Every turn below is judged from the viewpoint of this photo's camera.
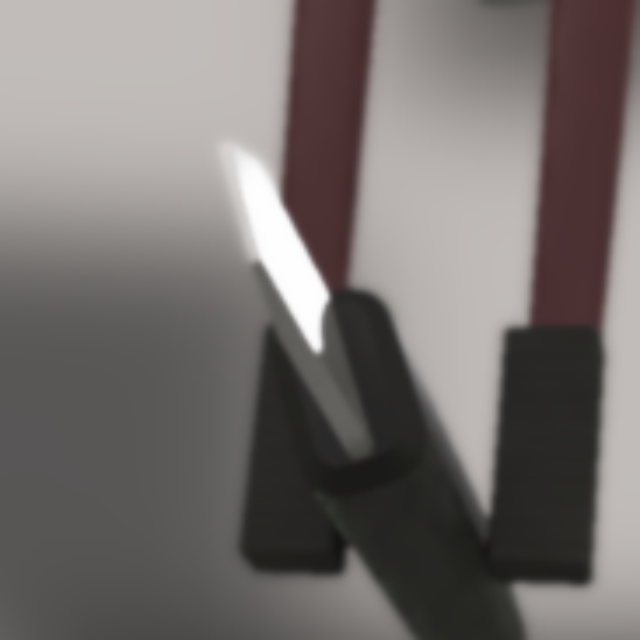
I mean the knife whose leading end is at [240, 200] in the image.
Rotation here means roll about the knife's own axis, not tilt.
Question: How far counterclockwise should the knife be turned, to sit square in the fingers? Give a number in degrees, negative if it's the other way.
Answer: -21

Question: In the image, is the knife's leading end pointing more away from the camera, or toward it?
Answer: toward

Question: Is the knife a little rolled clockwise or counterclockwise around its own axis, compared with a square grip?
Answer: counterclockwise
